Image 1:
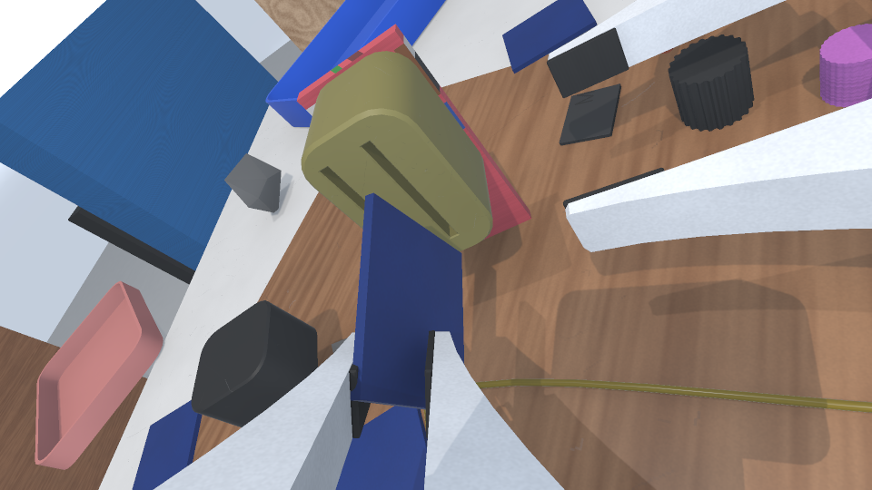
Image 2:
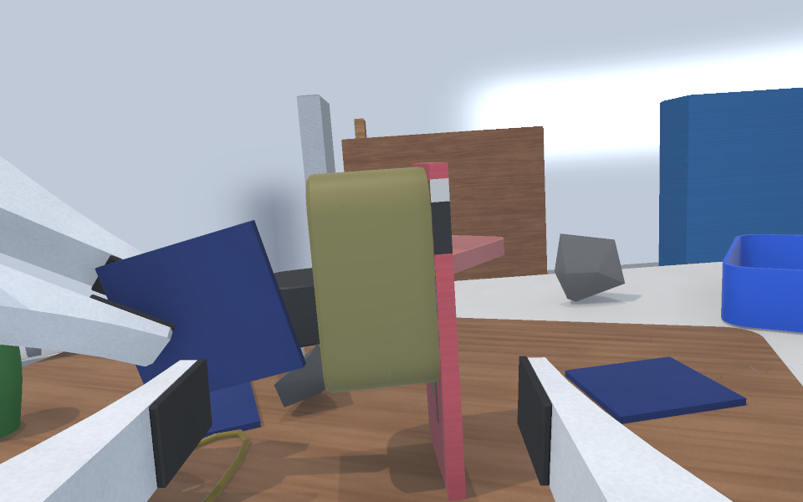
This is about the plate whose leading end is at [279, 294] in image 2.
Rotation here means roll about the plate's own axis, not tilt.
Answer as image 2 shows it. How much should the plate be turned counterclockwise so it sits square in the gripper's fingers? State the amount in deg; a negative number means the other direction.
31
